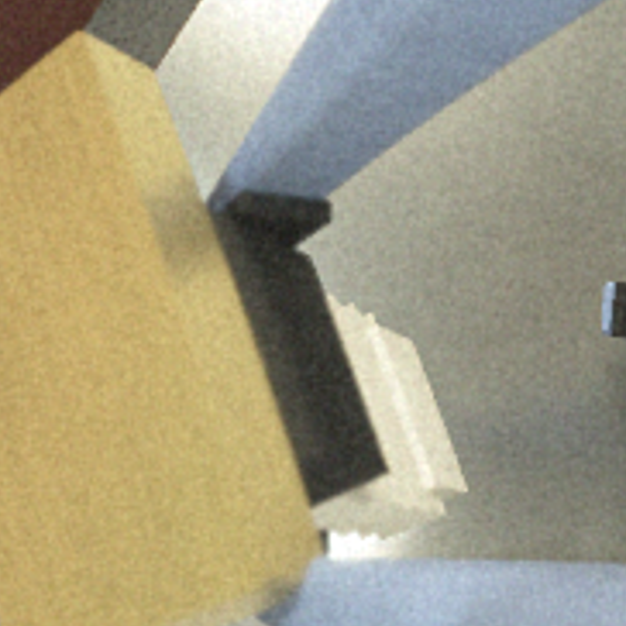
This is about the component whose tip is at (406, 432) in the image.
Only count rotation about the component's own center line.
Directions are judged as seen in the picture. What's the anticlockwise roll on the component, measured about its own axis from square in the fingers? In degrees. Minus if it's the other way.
21

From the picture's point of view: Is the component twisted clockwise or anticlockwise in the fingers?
Anticlockwise

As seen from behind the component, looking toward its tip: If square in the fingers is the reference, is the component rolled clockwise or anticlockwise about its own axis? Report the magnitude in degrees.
Anticlockwise, 21°

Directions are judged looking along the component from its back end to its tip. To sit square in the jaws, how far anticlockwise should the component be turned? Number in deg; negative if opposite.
-21
